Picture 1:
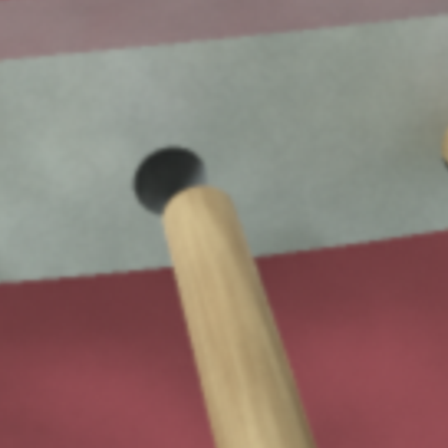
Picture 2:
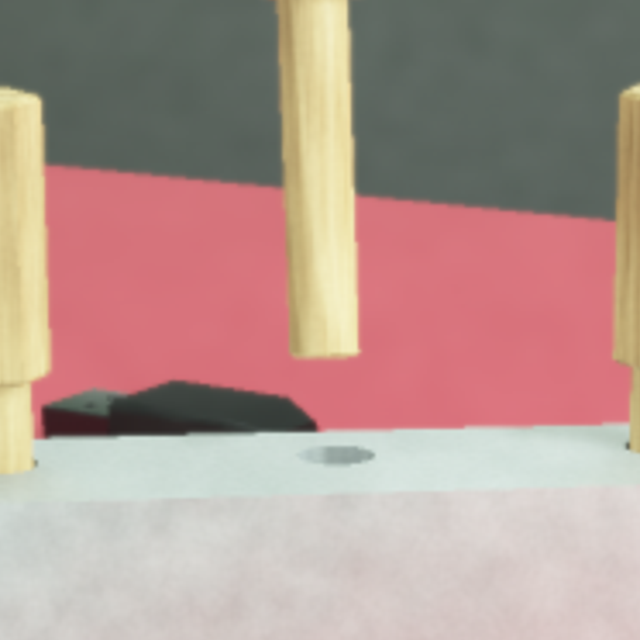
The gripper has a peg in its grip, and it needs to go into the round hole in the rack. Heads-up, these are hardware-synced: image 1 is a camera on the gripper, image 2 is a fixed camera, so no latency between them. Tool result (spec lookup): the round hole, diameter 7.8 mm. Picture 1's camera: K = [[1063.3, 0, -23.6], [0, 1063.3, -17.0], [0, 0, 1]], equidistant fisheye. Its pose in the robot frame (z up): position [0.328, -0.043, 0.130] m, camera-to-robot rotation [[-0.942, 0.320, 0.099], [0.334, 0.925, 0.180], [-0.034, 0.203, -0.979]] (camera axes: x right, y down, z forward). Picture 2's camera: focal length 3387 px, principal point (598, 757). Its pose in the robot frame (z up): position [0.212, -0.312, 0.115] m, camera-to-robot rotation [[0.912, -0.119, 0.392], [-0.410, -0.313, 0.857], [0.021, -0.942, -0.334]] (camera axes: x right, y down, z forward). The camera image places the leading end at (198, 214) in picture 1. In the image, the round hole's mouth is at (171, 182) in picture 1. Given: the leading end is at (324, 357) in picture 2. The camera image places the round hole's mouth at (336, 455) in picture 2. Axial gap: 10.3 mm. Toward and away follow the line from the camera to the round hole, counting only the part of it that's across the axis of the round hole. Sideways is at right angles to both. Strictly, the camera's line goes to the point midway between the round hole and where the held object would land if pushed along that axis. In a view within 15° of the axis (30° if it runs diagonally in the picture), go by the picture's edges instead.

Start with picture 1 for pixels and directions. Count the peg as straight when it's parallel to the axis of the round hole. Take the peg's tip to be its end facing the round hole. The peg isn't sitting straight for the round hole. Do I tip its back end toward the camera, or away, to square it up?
Toward

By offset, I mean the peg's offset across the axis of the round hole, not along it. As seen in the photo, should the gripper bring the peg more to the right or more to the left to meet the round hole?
It should bring it more to the left.
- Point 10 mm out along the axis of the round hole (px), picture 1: (185, 222)
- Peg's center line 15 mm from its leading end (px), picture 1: (228, 317)
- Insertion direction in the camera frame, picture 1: [0.03, -0.20, 0.98]
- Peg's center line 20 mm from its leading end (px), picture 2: (317, 152)
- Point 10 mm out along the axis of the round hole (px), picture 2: (335, 357)
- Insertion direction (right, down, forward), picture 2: [-0.02, 0.94, 0.33]
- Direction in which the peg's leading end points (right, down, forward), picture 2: [0.02, 0.99, 0.15]
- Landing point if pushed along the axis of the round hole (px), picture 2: (325, 457)
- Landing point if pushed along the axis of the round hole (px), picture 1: (182, 173)

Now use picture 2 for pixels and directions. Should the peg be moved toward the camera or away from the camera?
away from the camera

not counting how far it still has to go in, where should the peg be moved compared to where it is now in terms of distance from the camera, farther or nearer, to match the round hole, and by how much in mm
farther, 0.9 mm

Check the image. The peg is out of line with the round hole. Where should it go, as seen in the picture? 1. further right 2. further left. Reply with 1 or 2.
1
